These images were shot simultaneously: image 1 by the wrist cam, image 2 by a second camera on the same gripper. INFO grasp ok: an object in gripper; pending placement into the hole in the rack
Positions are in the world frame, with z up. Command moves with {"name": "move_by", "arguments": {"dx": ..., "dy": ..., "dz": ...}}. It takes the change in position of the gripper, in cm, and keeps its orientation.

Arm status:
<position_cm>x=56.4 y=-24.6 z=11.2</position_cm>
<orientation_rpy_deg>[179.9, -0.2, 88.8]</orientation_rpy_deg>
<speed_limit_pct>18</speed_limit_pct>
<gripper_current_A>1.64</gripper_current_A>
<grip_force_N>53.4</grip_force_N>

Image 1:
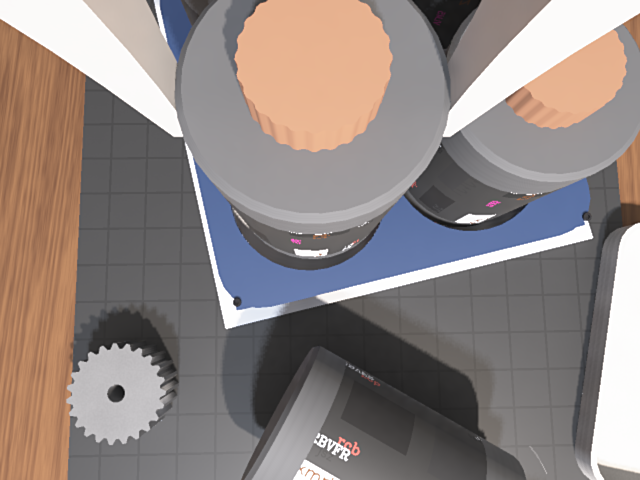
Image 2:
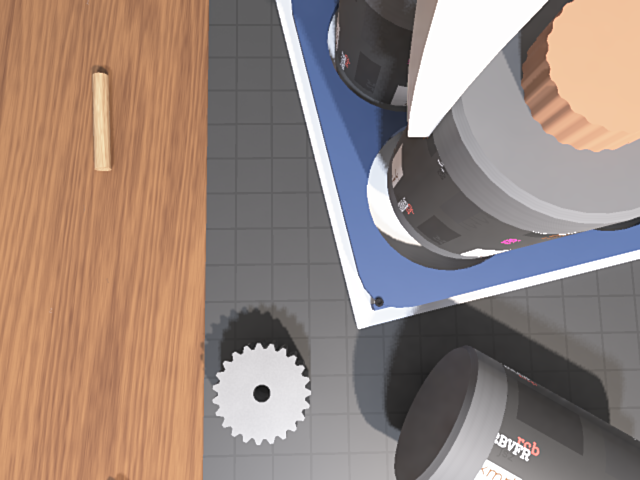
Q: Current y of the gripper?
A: -24.6
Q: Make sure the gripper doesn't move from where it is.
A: {"name": "move_by", "arguments": {"dx": 0.0, "dy": 0.0, "dz": 0.0}}
